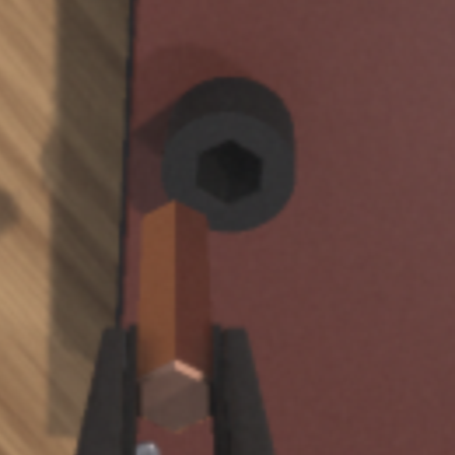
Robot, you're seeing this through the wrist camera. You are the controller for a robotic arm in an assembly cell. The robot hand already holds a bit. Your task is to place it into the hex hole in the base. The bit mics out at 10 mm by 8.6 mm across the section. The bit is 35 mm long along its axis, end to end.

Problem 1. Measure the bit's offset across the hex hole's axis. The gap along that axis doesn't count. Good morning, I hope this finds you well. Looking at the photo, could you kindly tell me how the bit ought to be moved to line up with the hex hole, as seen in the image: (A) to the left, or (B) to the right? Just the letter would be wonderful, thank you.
B
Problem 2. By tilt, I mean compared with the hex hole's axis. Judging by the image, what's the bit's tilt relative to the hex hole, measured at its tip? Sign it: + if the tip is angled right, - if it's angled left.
-4°
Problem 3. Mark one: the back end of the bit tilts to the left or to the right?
right
